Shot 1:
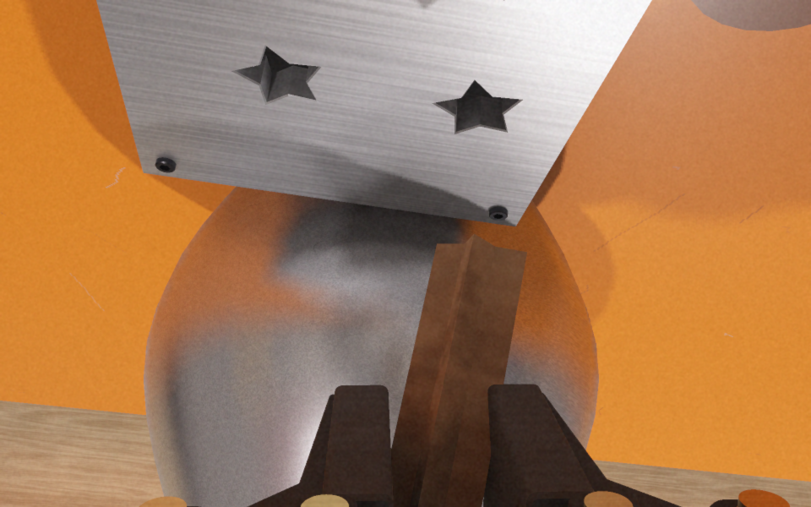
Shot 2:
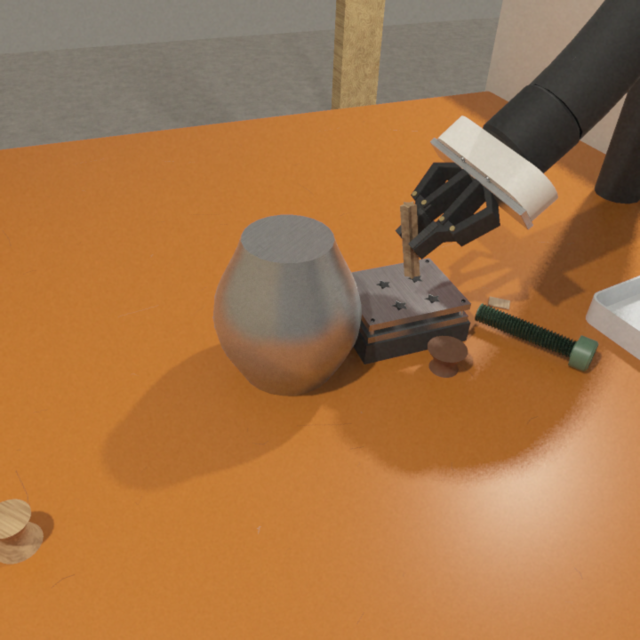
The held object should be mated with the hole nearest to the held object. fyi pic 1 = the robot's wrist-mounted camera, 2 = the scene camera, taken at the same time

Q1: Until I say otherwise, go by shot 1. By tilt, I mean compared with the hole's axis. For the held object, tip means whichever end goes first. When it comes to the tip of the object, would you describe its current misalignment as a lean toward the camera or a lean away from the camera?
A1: Toward
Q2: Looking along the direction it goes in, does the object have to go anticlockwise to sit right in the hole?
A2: No
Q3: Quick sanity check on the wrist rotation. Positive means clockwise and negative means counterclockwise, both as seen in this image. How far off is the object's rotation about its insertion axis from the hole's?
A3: -7°
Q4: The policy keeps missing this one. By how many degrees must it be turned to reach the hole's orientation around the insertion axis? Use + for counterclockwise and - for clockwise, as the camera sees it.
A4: -7°
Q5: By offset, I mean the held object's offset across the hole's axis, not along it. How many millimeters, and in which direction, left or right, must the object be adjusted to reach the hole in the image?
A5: 2 mm, left
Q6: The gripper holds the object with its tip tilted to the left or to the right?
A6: The tip is tilted to the right.
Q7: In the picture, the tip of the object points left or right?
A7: right
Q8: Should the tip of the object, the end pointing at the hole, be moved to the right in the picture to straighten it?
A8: No
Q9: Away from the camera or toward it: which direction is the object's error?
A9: Toward the camera.
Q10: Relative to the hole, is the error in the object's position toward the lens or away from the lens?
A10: Toward the lens
